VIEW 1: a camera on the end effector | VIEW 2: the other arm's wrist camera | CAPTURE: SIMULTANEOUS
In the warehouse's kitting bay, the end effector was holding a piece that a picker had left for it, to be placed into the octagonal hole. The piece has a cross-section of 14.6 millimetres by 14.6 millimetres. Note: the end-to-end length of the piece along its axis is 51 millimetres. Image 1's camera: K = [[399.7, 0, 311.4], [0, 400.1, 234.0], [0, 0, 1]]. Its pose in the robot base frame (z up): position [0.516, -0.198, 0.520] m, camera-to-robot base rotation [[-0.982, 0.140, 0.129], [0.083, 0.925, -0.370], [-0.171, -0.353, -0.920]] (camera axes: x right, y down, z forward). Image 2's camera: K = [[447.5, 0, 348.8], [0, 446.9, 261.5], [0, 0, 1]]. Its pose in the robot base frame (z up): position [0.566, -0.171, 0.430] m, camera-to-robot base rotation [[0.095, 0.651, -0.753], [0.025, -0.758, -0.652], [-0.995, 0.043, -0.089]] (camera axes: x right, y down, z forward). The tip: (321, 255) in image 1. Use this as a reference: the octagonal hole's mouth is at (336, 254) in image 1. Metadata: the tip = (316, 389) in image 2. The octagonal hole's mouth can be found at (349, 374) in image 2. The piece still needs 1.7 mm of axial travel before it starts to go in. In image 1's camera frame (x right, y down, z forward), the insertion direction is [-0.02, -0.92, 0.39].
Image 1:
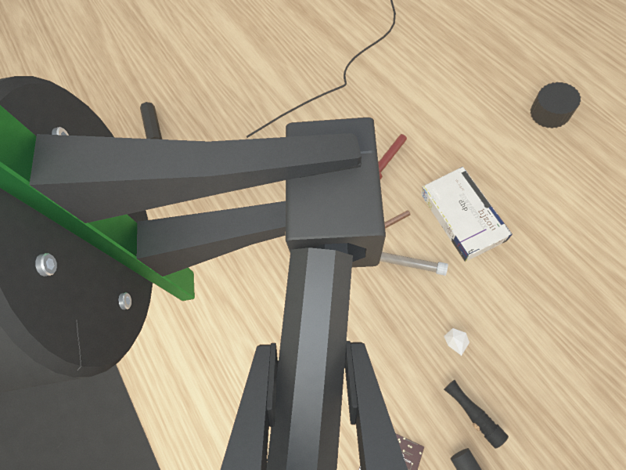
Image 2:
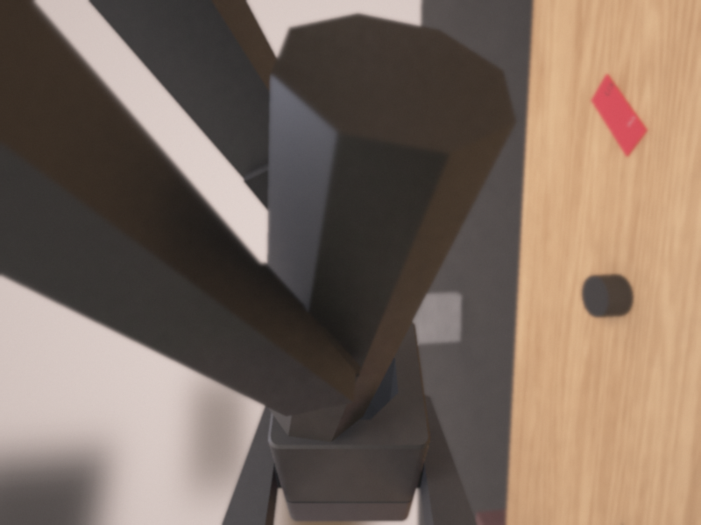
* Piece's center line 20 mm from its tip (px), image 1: (313, 340)
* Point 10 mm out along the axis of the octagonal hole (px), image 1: (338, 293)
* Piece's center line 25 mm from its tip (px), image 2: (339, 298)
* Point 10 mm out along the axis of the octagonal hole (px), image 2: (349, 337)
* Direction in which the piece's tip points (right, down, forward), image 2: [-0.15, 0.61, 0.78]
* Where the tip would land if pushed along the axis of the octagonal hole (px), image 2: (317, 395)
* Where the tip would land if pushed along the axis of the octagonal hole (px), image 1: (321, 248)
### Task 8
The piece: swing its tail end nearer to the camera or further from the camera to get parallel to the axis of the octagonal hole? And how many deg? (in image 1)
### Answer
9.2° nearer
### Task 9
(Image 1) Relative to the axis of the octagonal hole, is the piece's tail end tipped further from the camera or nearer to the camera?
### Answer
Further
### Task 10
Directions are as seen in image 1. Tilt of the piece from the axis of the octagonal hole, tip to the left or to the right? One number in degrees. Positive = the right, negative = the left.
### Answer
7.4
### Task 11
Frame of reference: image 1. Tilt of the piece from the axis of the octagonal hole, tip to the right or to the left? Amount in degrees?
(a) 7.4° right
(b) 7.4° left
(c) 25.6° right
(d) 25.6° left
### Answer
a
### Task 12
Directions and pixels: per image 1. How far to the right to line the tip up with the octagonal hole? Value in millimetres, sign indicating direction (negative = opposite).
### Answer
3.7
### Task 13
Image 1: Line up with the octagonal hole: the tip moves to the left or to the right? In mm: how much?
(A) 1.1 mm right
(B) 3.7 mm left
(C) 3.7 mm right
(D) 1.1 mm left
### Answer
C
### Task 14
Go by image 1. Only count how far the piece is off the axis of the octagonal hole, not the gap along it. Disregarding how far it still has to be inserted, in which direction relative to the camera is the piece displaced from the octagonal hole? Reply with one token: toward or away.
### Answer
toward
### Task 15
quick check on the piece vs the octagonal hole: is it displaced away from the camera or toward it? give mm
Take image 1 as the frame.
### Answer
toward the camera, 4.8 mm
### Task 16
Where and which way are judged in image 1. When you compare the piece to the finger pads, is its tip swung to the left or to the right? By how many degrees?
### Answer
6.9° right
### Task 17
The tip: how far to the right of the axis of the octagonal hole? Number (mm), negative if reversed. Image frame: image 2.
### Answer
-5.1
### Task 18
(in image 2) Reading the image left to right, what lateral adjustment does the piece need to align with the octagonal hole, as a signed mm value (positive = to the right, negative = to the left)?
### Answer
+5.1 mm
